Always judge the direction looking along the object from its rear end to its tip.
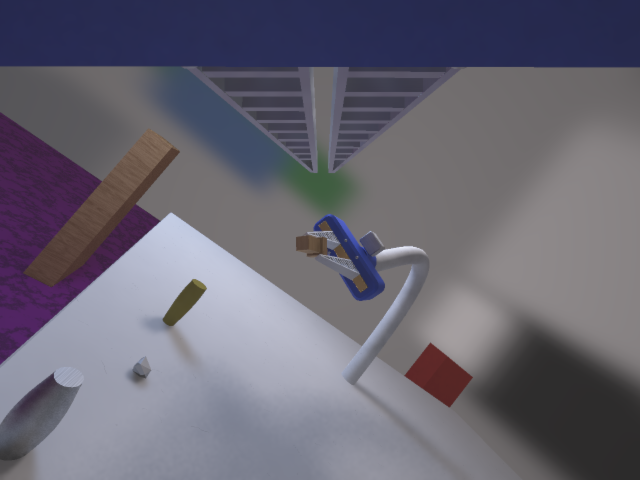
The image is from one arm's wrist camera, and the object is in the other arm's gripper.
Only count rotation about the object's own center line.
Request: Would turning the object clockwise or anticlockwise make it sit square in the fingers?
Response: Clockwise

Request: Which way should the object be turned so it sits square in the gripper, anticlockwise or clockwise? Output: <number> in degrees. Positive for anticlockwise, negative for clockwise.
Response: -31
